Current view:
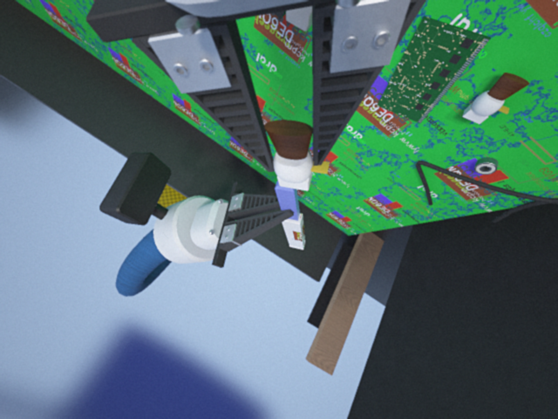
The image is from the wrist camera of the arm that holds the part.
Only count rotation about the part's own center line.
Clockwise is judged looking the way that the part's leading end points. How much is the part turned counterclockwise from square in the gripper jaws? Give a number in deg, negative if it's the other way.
-16
